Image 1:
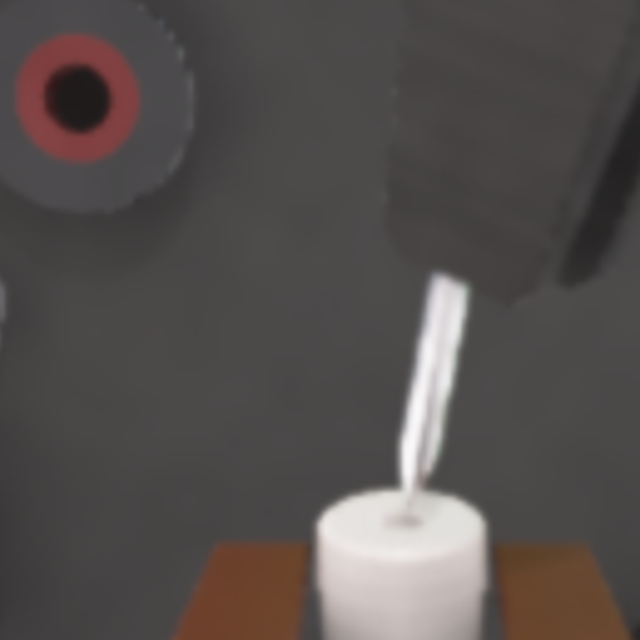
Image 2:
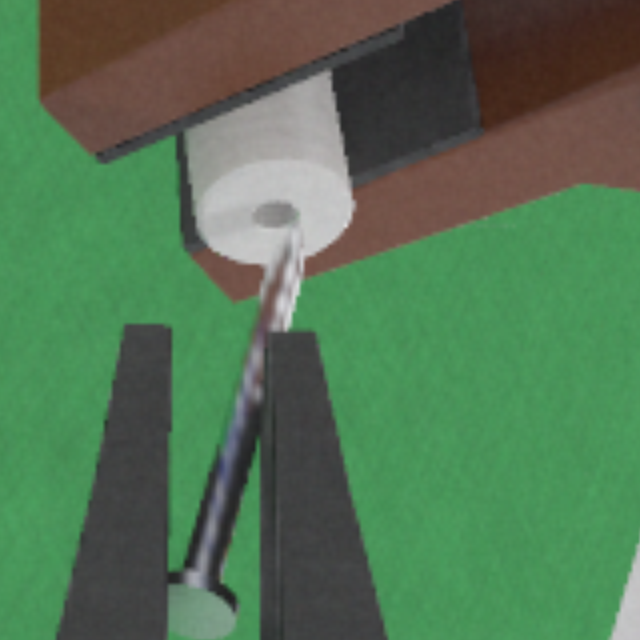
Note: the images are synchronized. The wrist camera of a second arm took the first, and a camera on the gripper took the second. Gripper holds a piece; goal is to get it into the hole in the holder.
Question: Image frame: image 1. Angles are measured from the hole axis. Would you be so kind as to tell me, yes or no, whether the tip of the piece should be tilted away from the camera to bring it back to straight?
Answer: Yes
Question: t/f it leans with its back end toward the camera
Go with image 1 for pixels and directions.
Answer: false
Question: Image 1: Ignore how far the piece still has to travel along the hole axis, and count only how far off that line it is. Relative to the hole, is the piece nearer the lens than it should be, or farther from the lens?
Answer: Nearer
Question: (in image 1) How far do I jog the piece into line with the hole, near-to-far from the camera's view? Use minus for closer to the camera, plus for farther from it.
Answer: +1.8 mm
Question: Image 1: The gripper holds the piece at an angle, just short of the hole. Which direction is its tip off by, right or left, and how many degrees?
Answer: Left, 10 degrees
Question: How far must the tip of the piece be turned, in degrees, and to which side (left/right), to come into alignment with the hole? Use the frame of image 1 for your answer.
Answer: 10 degrees, right
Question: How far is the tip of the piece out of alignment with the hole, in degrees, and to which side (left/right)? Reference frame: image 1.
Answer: 10 degrees, left
